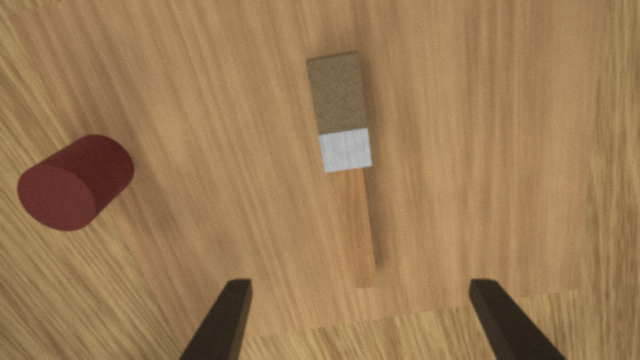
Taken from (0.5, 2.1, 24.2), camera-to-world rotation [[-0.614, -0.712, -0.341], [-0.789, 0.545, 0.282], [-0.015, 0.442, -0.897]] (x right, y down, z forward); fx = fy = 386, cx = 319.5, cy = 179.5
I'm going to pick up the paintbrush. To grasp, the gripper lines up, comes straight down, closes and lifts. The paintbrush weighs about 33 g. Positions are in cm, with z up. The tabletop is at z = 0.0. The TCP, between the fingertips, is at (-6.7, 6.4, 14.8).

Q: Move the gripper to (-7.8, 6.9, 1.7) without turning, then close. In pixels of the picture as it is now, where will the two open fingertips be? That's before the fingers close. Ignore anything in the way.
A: (293, 158) and (401, 157)

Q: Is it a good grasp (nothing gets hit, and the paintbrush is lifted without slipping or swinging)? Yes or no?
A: No
